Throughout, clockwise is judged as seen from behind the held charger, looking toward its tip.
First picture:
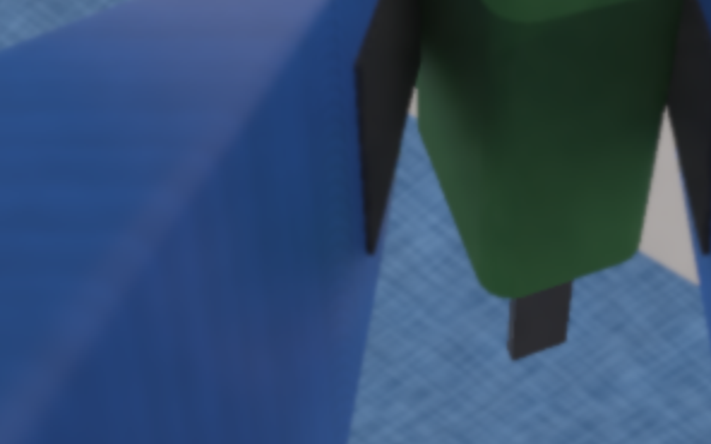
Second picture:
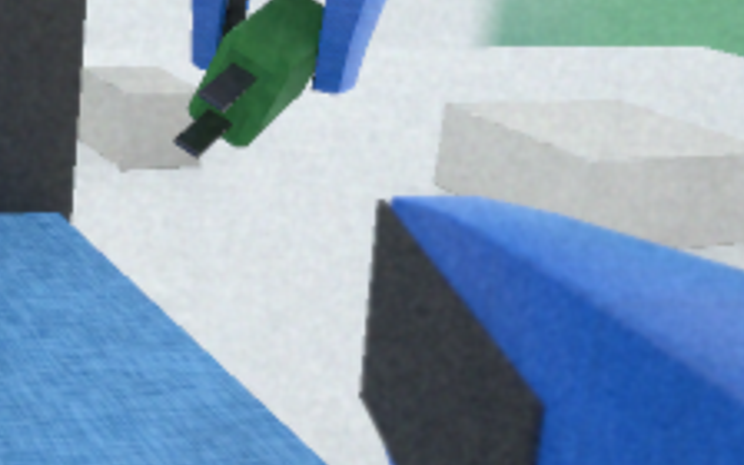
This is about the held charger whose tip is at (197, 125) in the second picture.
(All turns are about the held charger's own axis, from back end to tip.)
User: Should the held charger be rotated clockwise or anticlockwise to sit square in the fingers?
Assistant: clockwise
